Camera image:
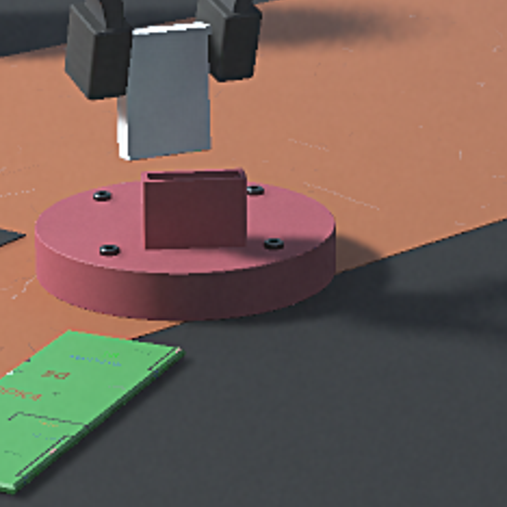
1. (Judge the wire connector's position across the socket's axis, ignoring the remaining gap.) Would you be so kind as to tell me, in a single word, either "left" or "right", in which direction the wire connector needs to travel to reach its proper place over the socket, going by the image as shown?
right
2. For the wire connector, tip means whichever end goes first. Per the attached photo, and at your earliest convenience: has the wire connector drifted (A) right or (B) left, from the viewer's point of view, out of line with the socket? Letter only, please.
B
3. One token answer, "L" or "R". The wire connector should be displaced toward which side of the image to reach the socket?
R
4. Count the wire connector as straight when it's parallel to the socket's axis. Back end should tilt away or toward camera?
toward
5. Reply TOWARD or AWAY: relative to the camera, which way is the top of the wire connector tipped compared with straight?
AWAY
